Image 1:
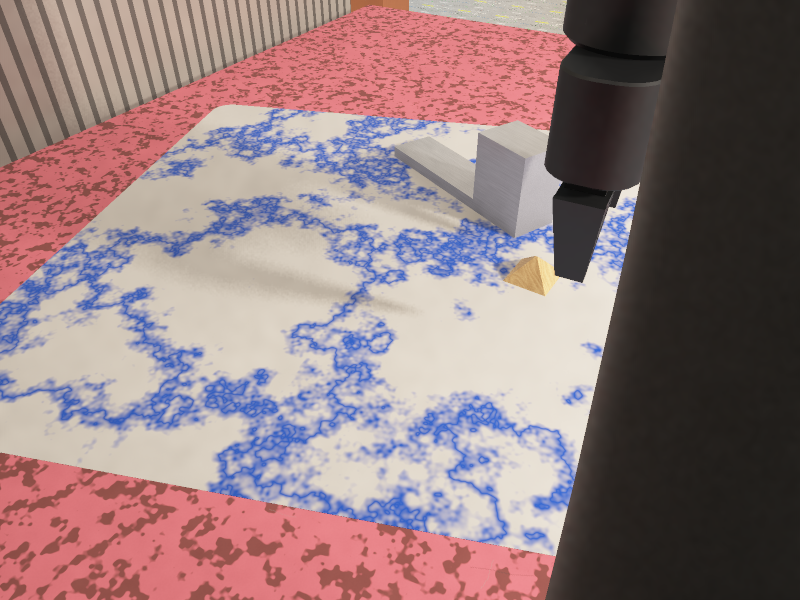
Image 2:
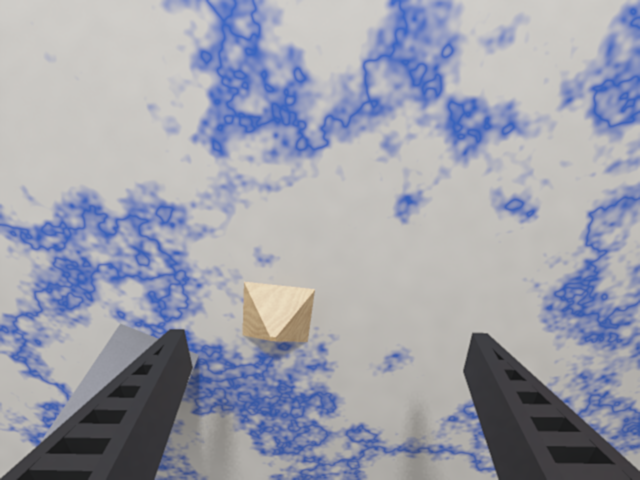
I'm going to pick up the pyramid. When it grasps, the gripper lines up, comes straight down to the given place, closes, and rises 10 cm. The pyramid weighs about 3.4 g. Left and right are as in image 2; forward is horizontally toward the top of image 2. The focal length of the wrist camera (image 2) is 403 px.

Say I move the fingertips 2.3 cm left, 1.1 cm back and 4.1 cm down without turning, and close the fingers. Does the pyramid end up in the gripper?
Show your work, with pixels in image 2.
Open fingertips: [166, 292] and [371, 294]
Their height above the table: 1.4 cm
Way in: clear.
Between the pads: nothing. They close 1.0 cm to the side of it.
Answer: No.

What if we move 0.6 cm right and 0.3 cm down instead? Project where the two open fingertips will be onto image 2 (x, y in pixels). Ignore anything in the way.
[213, 342] and [486, 345]

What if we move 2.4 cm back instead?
[200, 404] and [452, 408]

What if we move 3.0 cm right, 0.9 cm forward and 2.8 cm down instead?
[296, 270] and [536, 272]

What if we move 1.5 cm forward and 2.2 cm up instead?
[148, 369] and [508, 375]

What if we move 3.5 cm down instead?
[217, 280] and [439, 282]

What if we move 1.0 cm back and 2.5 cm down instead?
[214, 318] and [441, 321]

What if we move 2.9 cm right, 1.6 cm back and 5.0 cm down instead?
[300, 290] and [495, 292]
